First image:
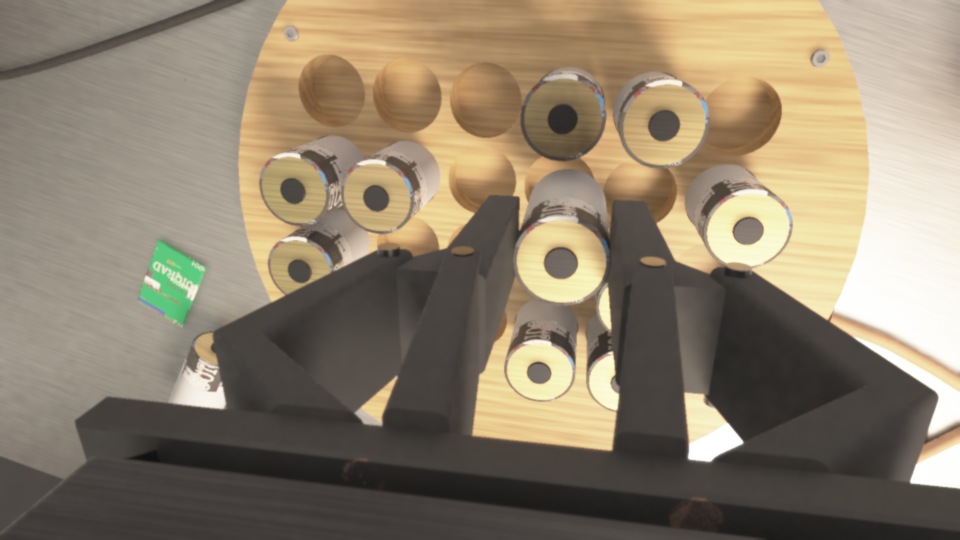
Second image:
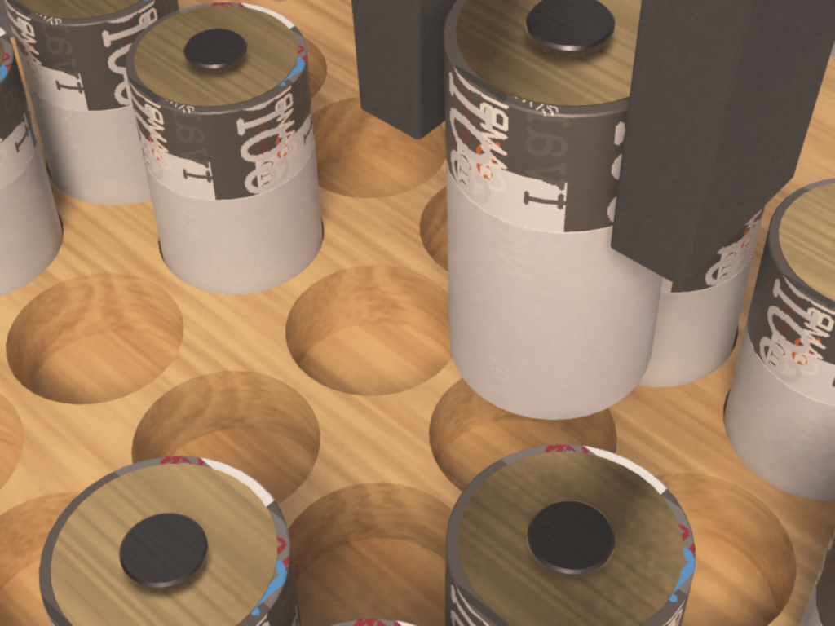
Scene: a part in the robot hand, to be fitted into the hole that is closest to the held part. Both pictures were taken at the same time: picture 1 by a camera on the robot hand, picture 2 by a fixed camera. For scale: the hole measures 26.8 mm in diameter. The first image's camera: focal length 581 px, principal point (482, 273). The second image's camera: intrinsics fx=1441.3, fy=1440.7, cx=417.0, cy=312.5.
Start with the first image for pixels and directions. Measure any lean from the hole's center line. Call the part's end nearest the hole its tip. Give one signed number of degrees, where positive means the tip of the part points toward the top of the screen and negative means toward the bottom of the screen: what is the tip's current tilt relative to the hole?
2
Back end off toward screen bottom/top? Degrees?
Toward screen bottom, 2°
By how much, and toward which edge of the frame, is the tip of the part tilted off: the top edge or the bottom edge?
2° toward the top edge
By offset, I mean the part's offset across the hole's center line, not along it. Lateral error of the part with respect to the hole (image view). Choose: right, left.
Right
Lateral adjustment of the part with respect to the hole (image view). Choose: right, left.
Left
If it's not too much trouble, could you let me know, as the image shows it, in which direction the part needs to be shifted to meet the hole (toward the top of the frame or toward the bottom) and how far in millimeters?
Toward the top of the frame, 0.8 mm
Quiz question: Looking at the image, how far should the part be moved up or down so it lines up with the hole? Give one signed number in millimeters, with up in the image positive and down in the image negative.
+0.8 mm
